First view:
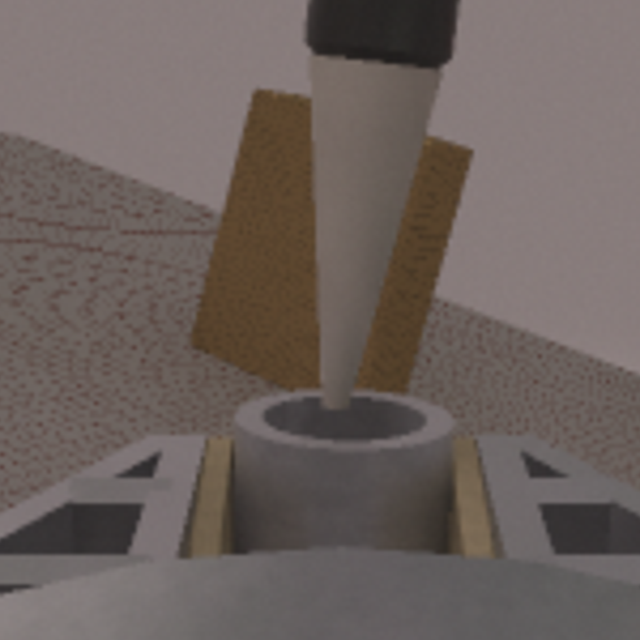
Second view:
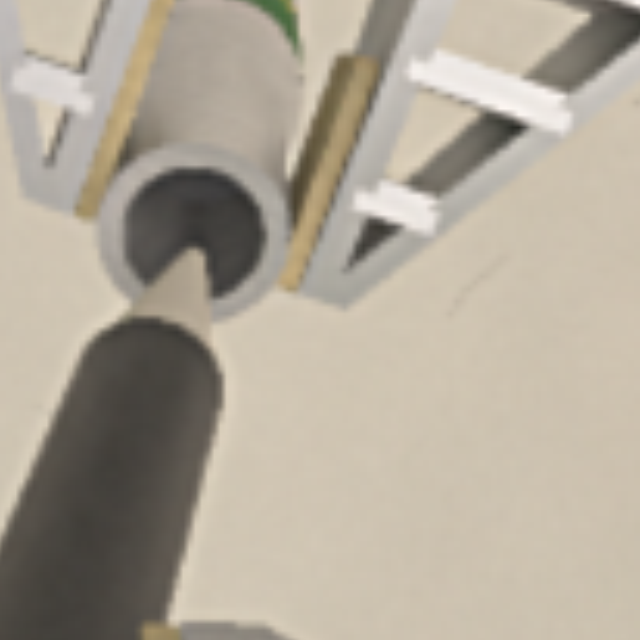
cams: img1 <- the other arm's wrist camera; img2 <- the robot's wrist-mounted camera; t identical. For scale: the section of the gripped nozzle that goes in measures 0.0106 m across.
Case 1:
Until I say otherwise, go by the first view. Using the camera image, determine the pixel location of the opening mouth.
(344, 417)
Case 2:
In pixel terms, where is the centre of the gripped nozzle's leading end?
(334, 406)
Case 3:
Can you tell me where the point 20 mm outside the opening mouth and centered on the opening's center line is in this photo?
(351, 164)
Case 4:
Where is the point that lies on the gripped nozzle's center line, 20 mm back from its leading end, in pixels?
(364, 159)
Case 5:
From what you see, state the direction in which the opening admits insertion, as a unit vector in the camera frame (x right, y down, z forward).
[-0.03, 0.99, 0.13]
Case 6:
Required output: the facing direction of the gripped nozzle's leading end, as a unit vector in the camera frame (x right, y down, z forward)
[-0.12, 0.99, 0.10]
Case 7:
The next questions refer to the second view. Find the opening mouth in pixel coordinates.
(193, 235)
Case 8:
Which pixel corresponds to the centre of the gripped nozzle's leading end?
(192, 260)
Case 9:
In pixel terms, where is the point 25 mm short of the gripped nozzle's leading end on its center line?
(155, 369)
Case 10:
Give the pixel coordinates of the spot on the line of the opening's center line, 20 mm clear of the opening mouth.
(187, 320)
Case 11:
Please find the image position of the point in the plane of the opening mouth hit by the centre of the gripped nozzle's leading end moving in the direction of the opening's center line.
(192, 259)
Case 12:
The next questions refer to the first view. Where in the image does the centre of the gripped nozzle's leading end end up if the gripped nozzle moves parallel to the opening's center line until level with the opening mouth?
(334, 409)
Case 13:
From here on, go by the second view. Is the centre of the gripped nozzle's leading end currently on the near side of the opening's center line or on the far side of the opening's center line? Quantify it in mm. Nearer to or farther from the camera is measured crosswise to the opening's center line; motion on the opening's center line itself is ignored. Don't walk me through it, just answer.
2 mm to the far side
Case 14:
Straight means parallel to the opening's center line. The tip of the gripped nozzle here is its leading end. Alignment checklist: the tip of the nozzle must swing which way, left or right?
left
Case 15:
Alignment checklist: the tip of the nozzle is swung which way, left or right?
right
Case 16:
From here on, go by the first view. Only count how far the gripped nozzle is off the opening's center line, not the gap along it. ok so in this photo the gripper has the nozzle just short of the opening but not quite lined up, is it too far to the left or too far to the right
too far to the left
